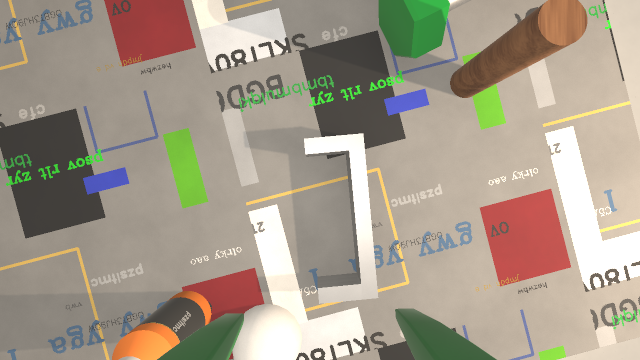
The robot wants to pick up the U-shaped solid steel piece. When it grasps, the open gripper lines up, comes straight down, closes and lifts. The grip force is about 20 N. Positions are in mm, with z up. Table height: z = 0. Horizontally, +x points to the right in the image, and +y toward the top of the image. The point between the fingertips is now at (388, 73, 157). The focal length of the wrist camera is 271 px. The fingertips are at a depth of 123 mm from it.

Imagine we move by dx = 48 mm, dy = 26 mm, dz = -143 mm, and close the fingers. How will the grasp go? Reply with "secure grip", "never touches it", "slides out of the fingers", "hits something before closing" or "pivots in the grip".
secure grip

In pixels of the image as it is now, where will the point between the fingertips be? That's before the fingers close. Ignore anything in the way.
(366, 214)

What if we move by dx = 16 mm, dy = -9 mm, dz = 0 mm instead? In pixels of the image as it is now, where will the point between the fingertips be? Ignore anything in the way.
(355, 333)

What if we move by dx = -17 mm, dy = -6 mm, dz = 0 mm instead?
(282, 328)
